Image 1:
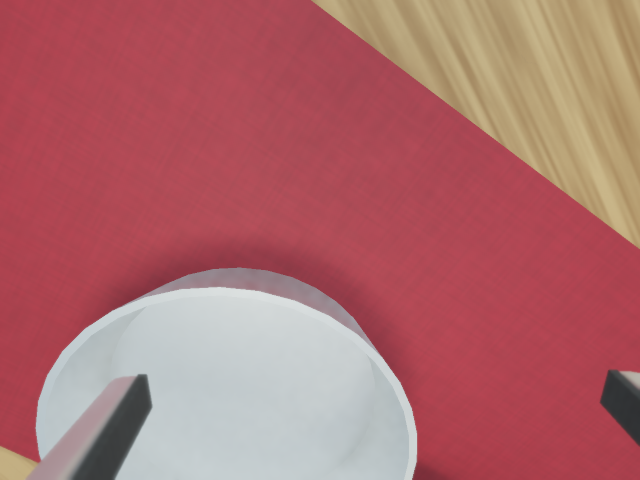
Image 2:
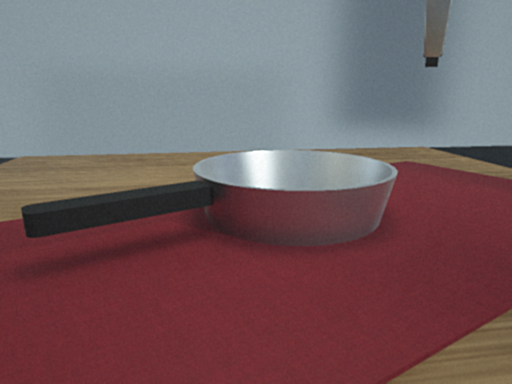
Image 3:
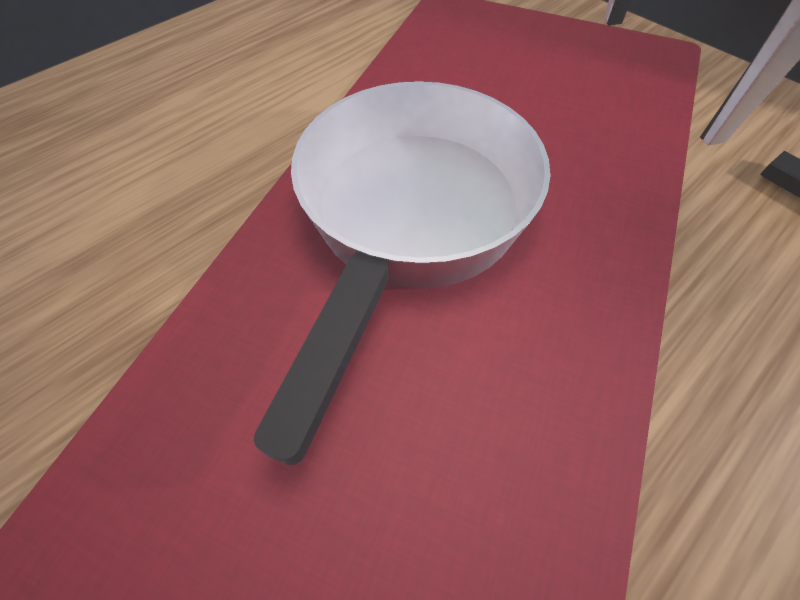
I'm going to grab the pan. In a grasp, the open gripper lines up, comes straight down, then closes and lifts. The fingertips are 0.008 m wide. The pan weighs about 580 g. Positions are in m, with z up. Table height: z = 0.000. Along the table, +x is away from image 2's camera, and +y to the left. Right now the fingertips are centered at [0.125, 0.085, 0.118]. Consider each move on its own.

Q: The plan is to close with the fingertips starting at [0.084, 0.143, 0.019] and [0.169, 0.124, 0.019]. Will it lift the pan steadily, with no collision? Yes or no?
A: No

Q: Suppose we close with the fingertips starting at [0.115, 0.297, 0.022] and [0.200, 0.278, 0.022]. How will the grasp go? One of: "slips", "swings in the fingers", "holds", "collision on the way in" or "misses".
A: collision on the way in

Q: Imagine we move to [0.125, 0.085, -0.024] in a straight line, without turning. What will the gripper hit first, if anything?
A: The table
